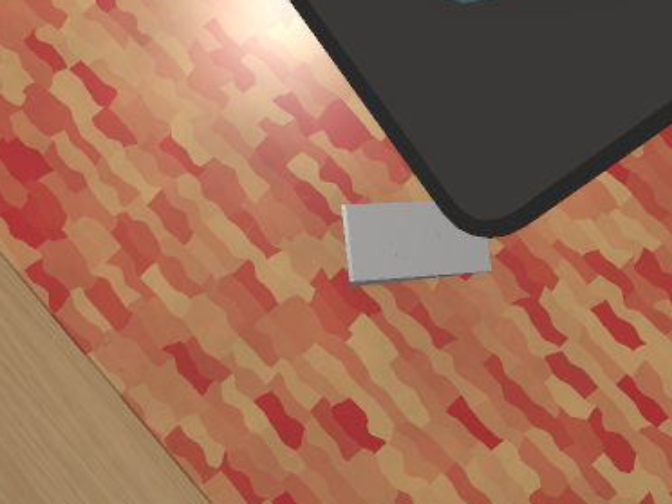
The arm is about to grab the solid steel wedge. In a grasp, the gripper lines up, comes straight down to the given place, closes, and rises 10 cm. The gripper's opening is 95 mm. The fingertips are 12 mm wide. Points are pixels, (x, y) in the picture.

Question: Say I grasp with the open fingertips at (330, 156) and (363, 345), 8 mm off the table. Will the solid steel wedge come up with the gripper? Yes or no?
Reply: Yes
